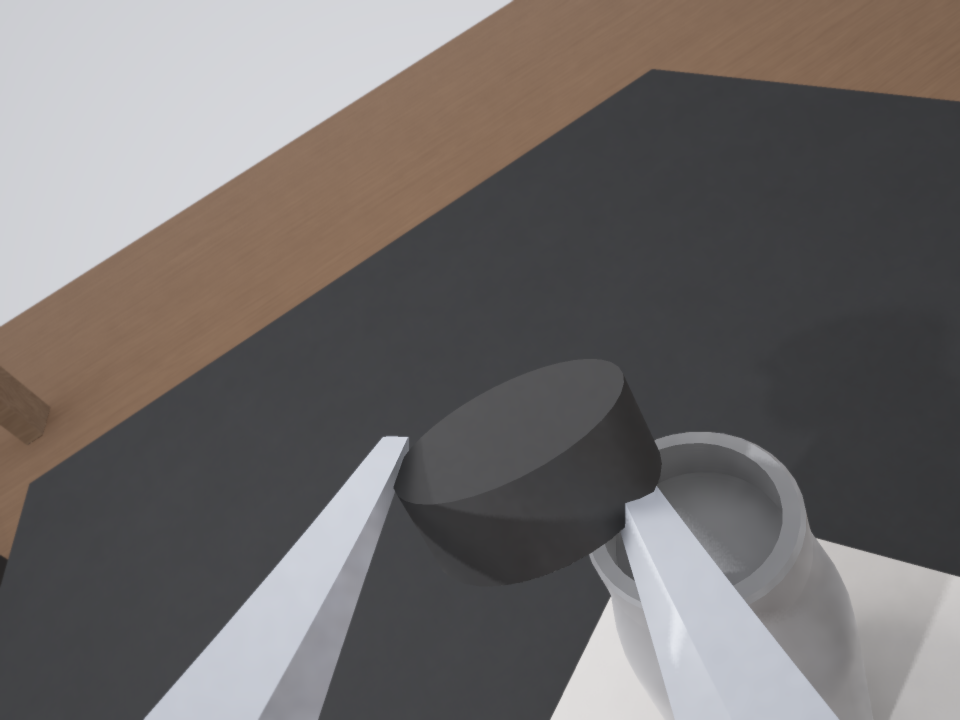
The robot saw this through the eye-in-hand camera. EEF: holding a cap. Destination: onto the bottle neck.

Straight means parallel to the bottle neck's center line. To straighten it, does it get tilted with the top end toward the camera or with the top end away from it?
Top toward
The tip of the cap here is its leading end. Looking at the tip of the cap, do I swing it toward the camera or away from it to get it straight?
Away
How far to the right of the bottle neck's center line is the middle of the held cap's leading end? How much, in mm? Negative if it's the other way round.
-27.6
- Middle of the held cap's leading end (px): [544, 498]
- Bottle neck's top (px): [686, 512]
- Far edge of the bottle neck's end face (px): [643, 445]
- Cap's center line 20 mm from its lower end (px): [505, 425]
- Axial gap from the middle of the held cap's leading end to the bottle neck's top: 20.5 mm
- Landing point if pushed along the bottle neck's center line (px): [574, 546]
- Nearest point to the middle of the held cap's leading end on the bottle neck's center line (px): [664, 459]
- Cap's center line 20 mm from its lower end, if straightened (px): [510, 443]
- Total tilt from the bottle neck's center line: 21 degrees
